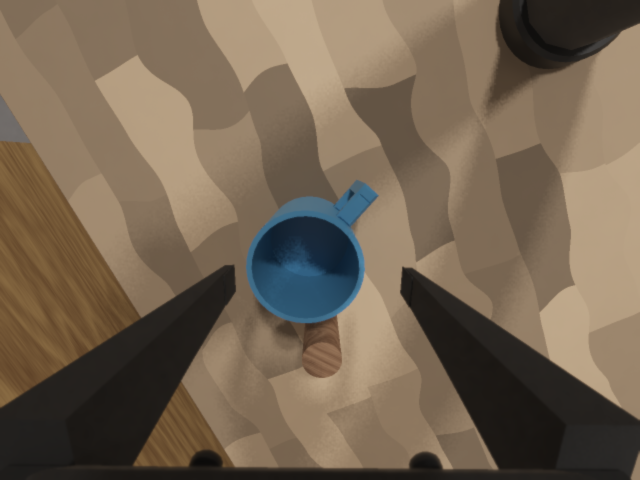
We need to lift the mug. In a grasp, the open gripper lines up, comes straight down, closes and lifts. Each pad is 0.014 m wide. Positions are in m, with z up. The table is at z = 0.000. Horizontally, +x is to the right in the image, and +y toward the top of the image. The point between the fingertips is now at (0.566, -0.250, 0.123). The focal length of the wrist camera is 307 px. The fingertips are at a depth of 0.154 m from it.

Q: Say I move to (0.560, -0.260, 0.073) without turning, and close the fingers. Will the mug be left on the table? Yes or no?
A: No
